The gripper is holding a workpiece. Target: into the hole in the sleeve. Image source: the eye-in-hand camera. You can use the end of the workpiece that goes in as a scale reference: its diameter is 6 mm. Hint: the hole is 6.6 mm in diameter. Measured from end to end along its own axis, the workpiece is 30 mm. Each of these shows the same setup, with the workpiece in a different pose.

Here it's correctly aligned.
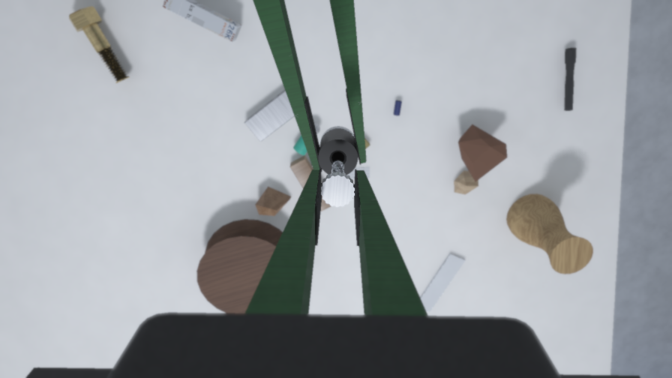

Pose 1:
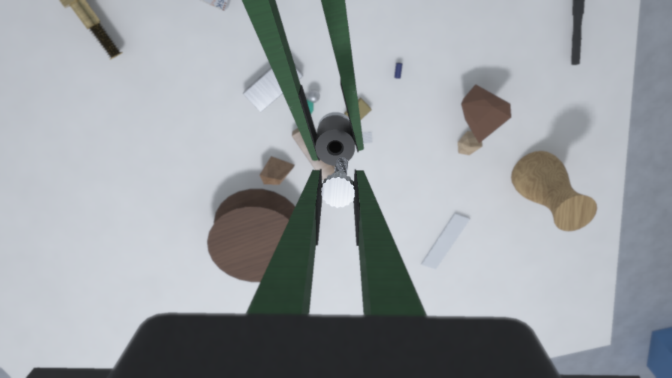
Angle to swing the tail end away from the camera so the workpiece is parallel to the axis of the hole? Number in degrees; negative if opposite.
+2
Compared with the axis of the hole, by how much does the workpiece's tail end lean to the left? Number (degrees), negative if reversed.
+4
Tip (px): (342, 162)

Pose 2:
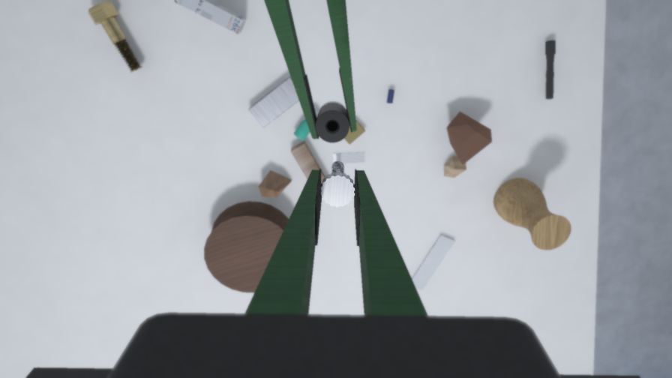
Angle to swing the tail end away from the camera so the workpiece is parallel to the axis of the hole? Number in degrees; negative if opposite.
0
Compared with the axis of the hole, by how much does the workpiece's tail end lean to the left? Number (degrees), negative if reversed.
0
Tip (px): (338, 166)

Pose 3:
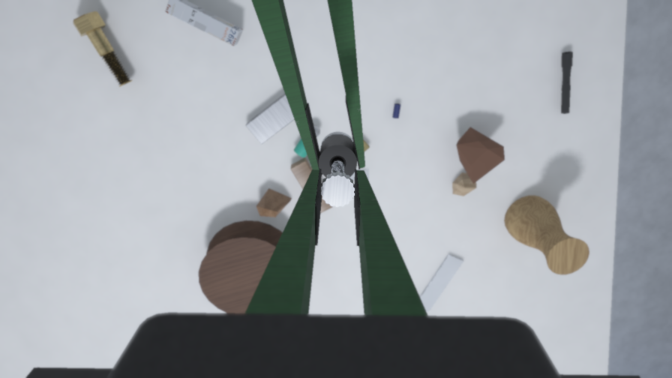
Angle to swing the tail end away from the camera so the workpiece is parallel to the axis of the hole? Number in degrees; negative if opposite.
0
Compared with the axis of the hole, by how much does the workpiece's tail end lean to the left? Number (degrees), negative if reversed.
0
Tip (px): (338, 166)

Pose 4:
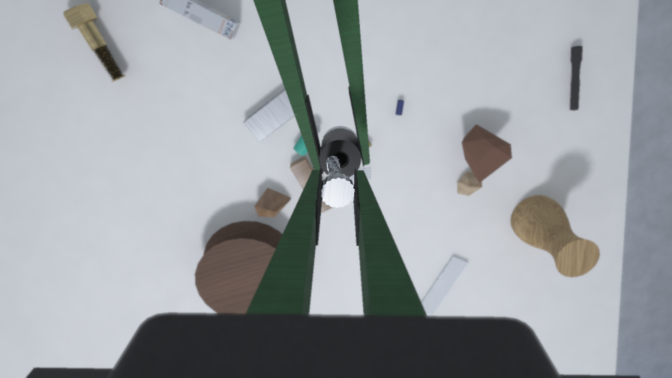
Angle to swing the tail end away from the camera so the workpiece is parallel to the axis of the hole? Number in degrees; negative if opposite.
-6
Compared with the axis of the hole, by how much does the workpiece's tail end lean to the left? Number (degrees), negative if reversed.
-5
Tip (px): (332, 161)

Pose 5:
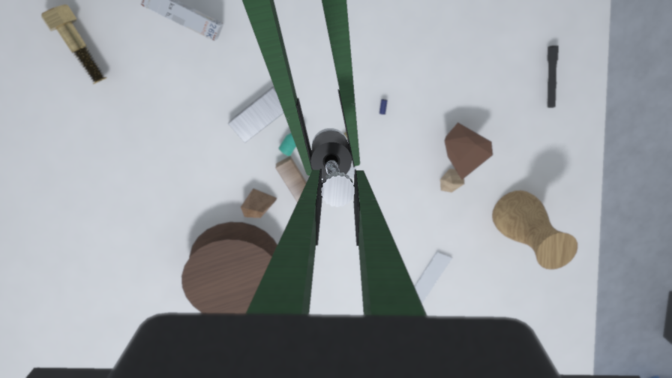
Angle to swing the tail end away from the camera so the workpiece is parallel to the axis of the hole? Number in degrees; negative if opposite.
-1
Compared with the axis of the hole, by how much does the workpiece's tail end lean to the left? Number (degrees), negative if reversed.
-3
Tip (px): (331, 165)

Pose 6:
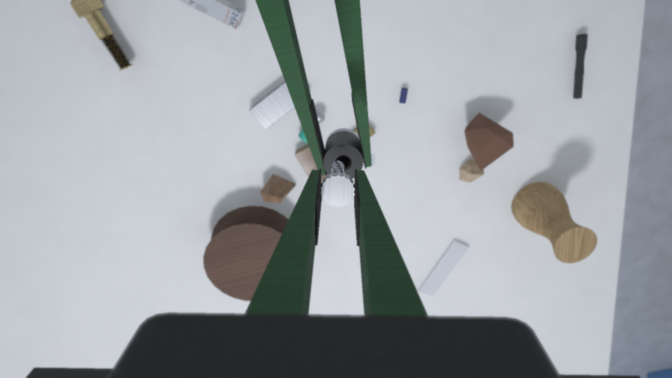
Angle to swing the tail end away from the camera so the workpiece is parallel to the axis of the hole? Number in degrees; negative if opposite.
+3
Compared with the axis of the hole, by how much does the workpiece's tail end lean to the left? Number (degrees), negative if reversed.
-1
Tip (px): (338, 166)

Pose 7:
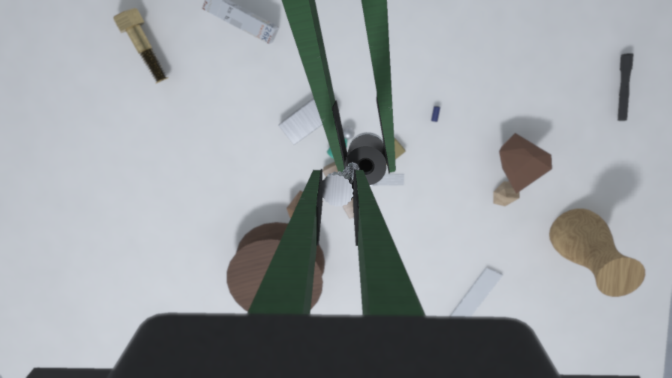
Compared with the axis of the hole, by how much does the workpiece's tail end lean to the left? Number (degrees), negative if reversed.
+9
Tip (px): (353, 168)
